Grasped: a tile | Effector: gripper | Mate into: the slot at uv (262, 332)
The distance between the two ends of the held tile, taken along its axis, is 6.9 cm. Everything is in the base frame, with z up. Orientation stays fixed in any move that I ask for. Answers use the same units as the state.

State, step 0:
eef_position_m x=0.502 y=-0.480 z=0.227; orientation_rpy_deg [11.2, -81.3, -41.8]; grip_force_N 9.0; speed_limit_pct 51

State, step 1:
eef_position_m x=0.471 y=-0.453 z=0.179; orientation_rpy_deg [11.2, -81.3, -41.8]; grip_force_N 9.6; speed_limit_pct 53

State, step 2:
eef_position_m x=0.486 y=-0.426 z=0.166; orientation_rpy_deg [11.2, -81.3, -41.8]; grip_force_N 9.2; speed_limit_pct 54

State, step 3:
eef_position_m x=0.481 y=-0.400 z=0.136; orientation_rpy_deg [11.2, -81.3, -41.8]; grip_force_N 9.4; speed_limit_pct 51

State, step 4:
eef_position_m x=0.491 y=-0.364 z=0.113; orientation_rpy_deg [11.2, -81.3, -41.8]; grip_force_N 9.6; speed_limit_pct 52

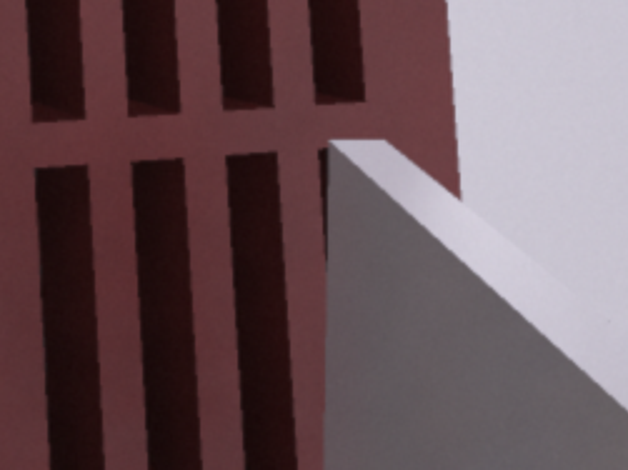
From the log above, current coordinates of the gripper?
x=0.491 y=-0.364 z=0.113
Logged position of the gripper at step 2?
x=0.486 y=-0.426 z=0.166
